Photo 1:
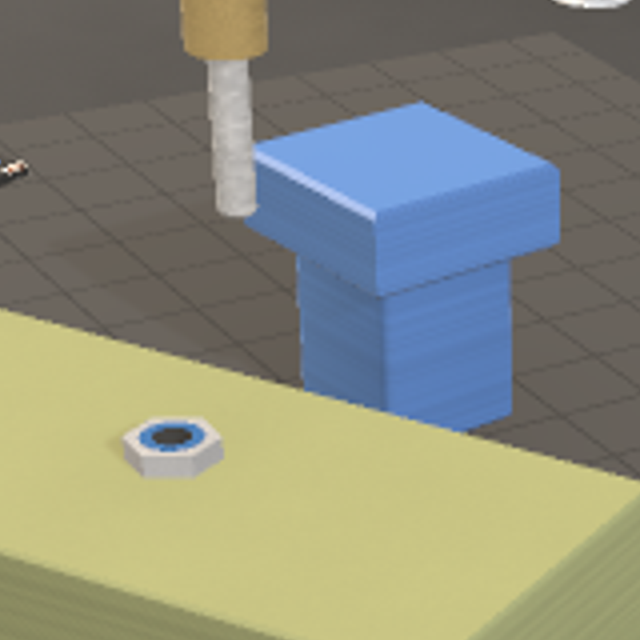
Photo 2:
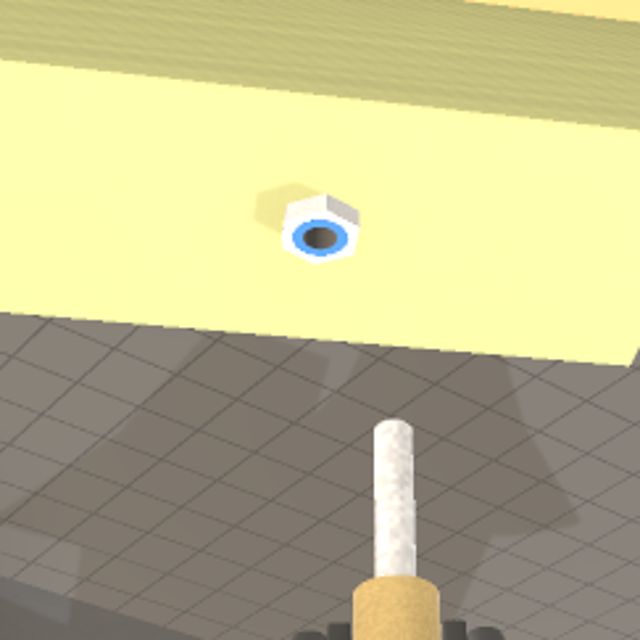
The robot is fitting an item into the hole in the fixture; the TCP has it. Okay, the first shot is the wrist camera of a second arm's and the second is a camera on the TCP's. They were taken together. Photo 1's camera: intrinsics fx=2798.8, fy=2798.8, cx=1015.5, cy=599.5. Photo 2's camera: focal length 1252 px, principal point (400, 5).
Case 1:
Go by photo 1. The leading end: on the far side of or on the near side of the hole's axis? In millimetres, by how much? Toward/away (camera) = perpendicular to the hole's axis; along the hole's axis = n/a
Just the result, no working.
2.7 mm to the near side

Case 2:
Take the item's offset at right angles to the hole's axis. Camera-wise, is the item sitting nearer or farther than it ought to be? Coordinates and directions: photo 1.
nearer

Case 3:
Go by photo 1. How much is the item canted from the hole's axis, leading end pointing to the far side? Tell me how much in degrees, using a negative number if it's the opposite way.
0

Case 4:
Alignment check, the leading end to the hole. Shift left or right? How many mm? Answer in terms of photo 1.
8.3 mm left

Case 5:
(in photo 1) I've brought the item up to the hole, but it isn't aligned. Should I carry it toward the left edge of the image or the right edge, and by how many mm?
The left edge, 8.3 mm
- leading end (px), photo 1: (237, 213)
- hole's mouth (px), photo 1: (172, 436)
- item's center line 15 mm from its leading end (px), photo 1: (228, 75)
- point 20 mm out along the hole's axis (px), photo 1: (158, 266)
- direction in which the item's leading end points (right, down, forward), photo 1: [-0.08, 0.86, 0.50]
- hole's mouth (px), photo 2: (320, 237)
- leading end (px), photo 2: (393, 425)
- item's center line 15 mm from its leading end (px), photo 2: (395, 564)
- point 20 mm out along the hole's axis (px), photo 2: (314, 379)
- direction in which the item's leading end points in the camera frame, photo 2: [-0.02, -0.64, 0.77]
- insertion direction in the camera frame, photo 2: [-0.02, -0.64, 0.77]
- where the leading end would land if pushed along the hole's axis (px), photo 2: (389, 228)
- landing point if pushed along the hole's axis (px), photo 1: (252, 443)

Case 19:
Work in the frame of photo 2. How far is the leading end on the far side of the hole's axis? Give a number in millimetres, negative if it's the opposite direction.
-1.8
